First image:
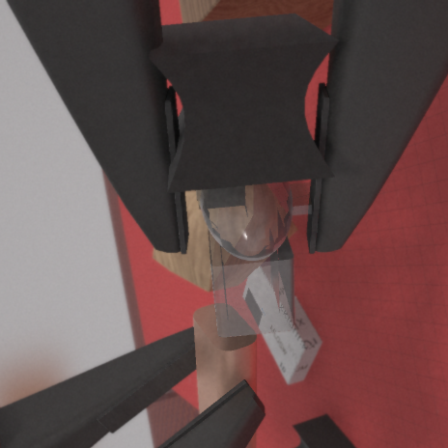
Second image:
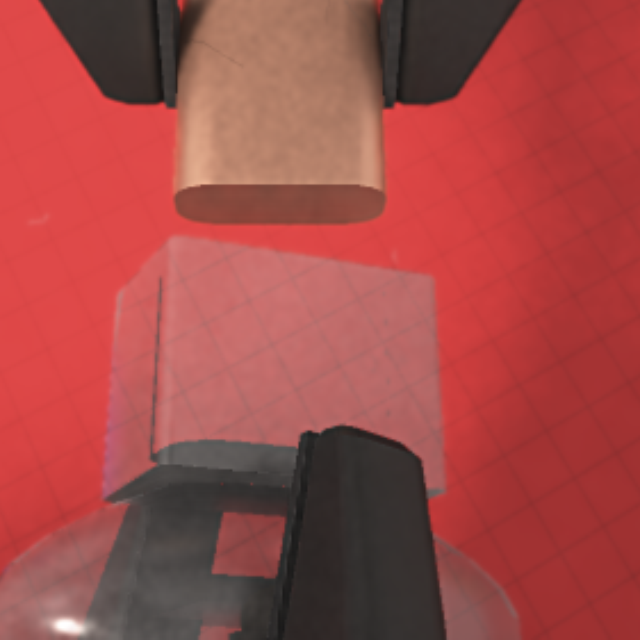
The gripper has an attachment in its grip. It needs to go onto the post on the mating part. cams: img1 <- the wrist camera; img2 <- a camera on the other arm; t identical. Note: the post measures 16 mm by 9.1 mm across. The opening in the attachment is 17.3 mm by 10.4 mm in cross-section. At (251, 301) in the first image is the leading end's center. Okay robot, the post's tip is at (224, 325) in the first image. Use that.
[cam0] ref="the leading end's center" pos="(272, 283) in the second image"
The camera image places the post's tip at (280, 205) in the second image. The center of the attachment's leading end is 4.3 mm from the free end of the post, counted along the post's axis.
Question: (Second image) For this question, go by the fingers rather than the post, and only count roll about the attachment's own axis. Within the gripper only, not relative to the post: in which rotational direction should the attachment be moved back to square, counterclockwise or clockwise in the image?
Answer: Clockwise
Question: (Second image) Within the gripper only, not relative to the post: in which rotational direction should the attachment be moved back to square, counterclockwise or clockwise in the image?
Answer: Clockwise
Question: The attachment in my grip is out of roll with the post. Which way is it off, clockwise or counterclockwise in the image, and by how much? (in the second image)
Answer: Clockwise, by 22.9°.
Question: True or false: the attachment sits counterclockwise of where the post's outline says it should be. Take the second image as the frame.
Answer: False.
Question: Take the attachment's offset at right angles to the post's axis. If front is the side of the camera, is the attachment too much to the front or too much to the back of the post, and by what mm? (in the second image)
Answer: Too much to the back, 6.0 mm.
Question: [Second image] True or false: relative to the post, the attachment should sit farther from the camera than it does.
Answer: False
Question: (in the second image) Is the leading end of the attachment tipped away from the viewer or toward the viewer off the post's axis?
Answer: Away
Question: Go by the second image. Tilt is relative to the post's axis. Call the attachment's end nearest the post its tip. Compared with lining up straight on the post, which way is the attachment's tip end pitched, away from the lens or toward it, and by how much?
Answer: Away from the lens, 3.3°
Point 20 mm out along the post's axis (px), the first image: (221, 238)
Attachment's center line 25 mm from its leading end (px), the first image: (244, 189)
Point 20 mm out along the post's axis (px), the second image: (280, 483)
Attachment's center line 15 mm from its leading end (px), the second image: (271, 482)
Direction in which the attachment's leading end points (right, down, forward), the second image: [0.01, -0.87, 0.50]
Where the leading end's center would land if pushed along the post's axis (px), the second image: (272, 231)
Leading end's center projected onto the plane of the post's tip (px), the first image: (251, 318)
